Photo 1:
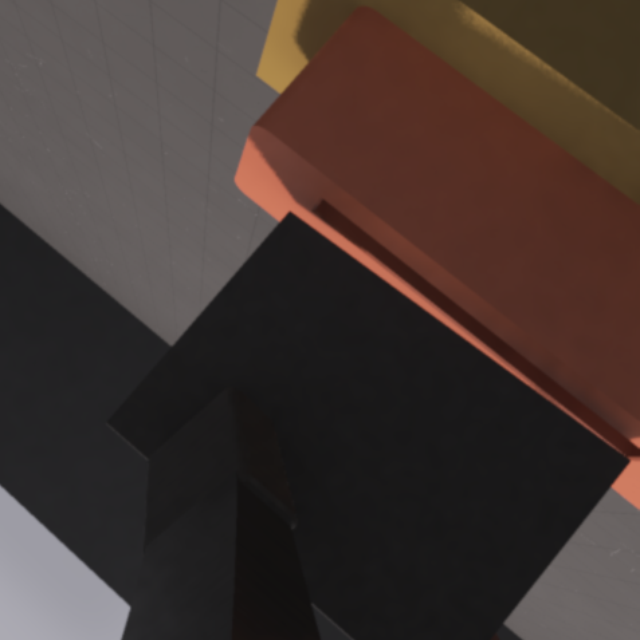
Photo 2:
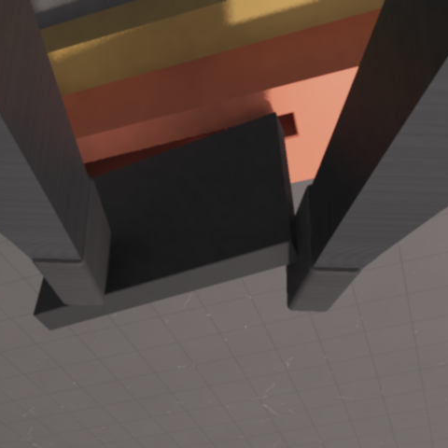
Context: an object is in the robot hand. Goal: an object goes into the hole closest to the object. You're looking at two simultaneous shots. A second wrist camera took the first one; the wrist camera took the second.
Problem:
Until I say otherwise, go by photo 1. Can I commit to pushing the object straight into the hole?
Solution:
No. Turn the object 7 deg clockwise, as seen from its rear end. Move the object 2.8 mm to the right and 1.1 mm further from the camera. Then guide it straight in.

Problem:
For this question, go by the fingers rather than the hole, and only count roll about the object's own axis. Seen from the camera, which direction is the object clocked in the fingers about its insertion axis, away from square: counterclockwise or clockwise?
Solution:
counterclockwise

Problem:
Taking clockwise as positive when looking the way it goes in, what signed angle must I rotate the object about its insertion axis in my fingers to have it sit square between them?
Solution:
26°
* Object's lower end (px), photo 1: x=444, y=331
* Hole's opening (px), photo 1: x=472, y=328
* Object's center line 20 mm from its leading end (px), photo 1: x=362, y=430
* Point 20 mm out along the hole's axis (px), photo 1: x=391, y=426
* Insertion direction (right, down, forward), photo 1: [0.66, -0.75, 0.09]
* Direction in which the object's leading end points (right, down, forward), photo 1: [0.66, -0.75, 0.09]
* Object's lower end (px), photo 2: x=171, y=160
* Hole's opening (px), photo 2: x=182, y=151
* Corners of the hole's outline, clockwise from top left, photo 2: x=73, y=166, x=292, y=113, x=297, y=135, x=84, y=185
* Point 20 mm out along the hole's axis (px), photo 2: x=179, y=201
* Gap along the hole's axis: 3.4 mm
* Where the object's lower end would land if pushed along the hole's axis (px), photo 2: x=171, y=152
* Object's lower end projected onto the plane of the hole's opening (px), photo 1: x=458, y=315
